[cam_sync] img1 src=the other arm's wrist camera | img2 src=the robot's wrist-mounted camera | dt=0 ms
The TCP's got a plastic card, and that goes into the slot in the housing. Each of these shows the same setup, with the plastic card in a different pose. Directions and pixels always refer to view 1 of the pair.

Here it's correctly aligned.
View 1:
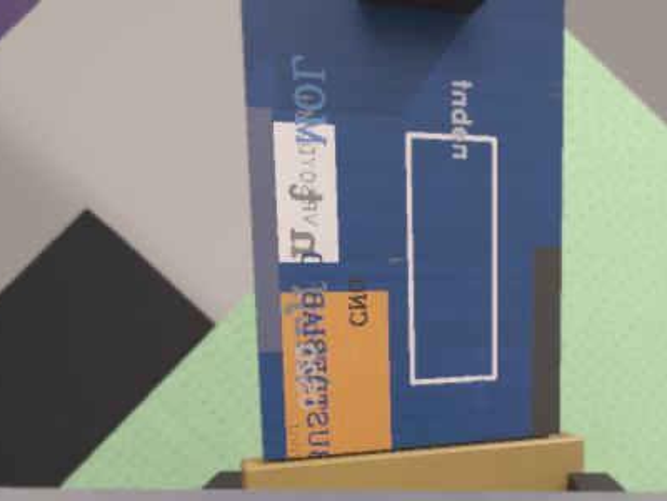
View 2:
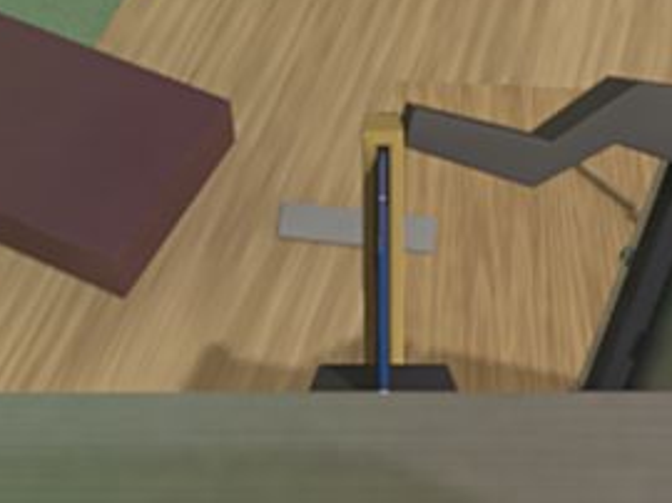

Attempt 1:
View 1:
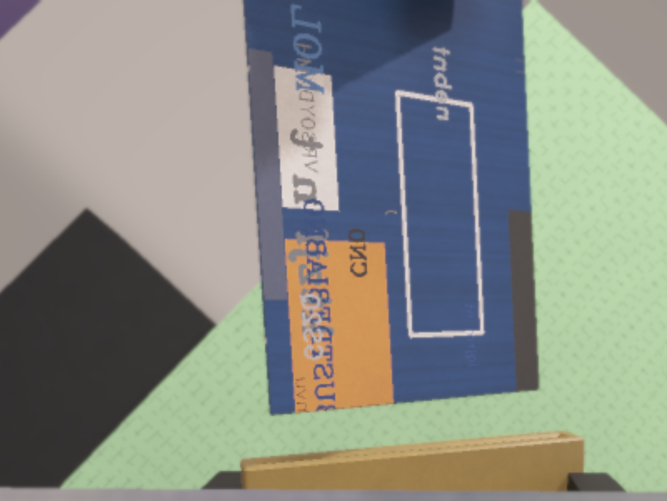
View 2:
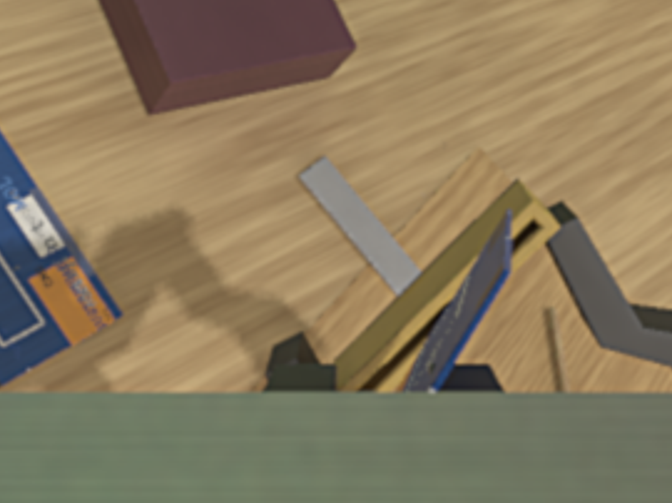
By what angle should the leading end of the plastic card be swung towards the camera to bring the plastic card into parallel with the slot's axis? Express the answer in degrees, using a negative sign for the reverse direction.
-5
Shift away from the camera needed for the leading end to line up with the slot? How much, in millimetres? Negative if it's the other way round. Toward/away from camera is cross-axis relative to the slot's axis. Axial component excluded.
0
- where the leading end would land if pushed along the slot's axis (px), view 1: (420, 447)
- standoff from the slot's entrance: 8 mm

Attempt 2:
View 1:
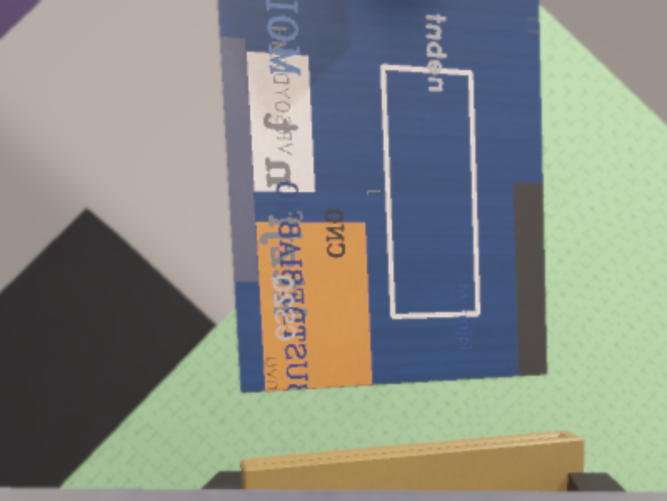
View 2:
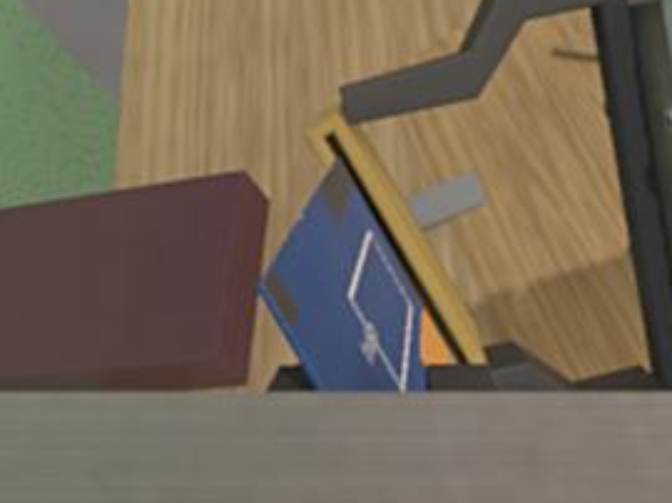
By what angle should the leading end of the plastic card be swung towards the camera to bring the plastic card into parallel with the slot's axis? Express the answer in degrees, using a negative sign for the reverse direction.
-3
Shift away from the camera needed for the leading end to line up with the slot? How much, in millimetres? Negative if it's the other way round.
1
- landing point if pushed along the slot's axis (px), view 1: (404, 448)
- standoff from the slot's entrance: 11 mm

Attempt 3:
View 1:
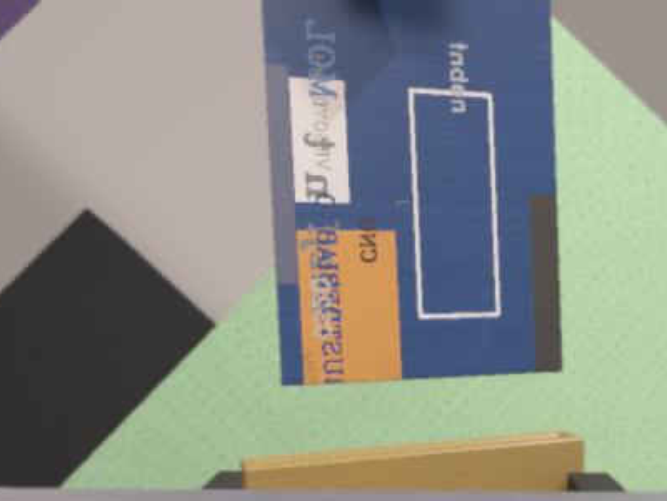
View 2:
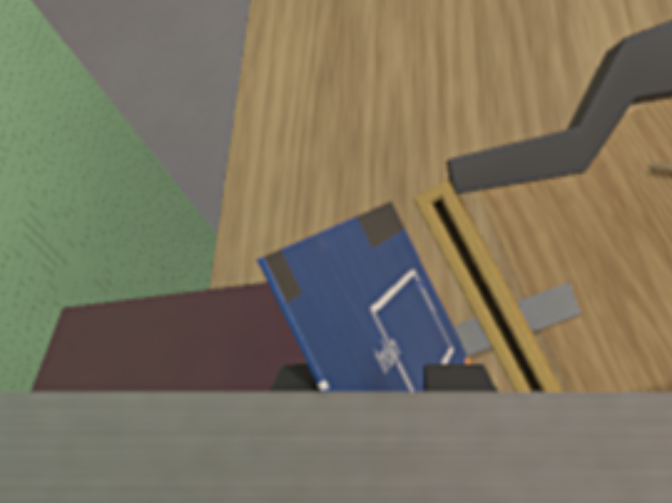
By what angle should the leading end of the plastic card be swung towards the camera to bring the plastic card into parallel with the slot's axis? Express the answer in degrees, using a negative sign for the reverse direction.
-5
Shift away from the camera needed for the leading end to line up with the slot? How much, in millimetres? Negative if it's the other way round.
-9
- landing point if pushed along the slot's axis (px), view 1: (430, 436)
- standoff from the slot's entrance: 11 mm
